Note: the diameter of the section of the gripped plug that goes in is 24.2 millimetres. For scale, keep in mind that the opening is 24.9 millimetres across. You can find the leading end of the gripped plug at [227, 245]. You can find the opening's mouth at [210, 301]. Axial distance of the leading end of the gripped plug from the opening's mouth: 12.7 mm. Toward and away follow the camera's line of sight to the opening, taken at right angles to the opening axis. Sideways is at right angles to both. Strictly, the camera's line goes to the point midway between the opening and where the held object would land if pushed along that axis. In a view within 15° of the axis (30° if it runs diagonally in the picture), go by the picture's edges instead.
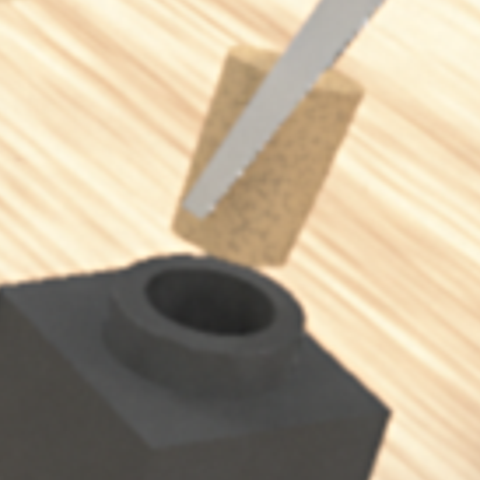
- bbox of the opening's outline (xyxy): [144, 267, 276, 336]
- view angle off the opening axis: 60°
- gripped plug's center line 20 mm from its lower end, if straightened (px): [254, 153]
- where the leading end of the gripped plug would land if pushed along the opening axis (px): [211, 301]
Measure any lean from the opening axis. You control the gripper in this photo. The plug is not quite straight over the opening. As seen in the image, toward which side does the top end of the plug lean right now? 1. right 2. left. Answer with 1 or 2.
1
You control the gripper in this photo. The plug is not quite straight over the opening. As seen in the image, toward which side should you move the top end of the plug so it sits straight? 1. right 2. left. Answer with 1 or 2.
2
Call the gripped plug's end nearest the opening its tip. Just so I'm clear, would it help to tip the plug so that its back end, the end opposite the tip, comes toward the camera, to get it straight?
Yes
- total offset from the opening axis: 0.3 mm
